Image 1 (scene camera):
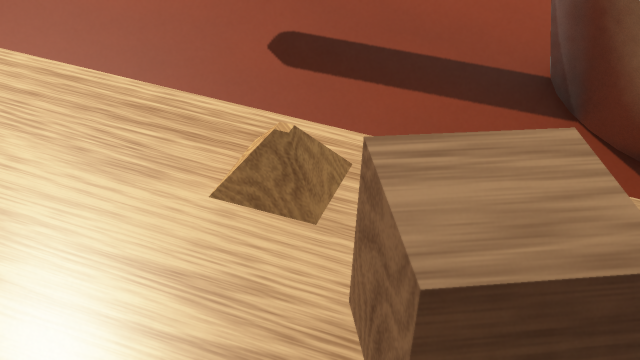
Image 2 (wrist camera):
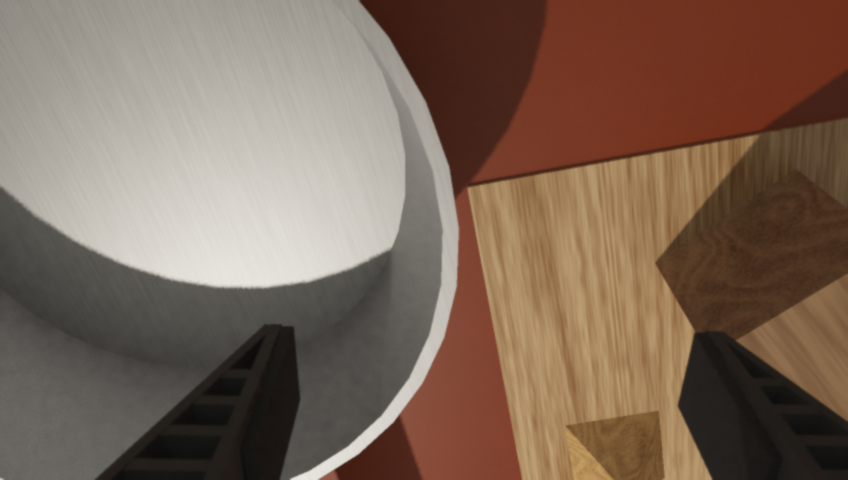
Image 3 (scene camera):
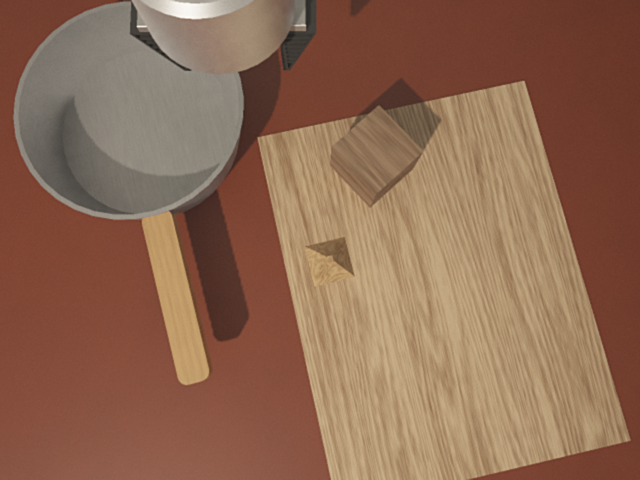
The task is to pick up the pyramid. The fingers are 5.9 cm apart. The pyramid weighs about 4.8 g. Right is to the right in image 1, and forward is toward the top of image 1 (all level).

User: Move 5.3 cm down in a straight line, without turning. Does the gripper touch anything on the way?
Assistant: No.
